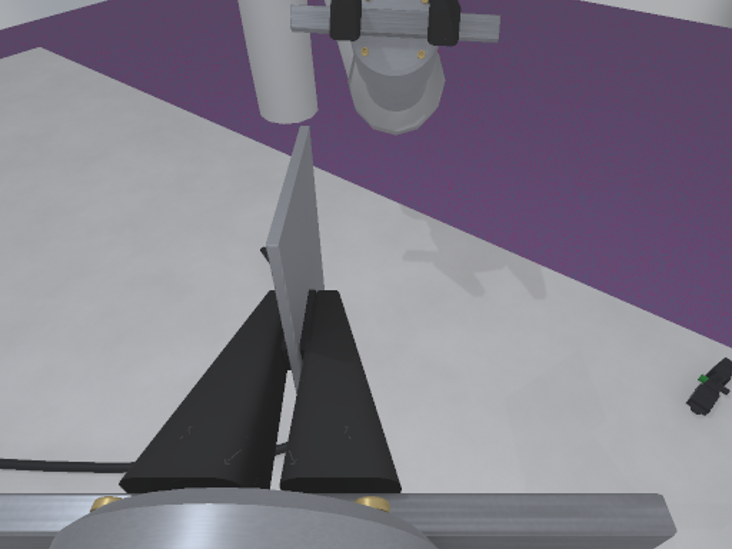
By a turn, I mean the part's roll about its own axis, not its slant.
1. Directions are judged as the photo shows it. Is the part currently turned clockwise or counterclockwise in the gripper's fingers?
clockwise

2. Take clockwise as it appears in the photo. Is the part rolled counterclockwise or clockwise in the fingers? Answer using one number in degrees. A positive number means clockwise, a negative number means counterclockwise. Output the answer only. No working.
2

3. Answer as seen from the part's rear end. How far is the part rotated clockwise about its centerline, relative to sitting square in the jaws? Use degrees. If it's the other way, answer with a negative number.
2

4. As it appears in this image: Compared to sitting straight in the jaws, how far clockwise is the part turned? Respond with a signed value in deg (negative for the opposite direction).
2

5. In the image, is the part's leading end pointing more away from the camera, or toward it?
away
